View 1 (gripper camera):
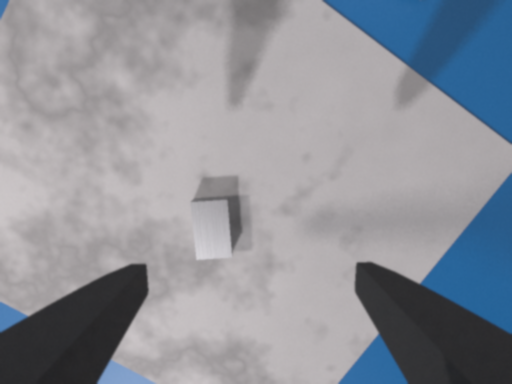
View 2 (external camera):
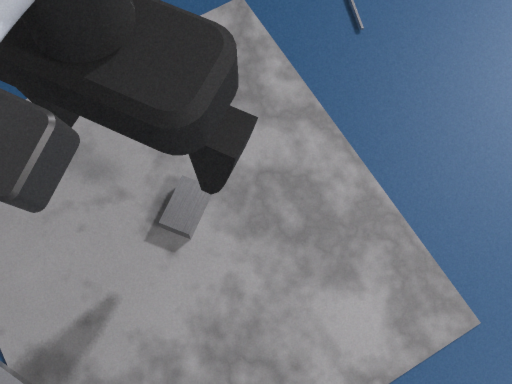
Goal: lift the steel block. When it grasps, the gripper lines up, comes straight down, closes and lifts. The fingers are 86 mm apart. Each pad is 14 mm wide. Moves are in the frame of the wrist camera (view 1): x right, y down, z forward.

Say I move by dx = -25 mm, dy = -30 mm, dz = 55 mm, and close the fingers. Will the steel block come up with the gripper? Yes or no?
Yes

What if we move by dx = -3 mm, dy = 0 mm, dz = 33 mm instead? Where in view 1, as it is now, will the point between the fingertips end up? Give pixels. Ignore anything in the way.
(247, 259)

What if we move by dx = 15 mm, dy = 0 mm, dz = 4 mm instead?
(287, 274)
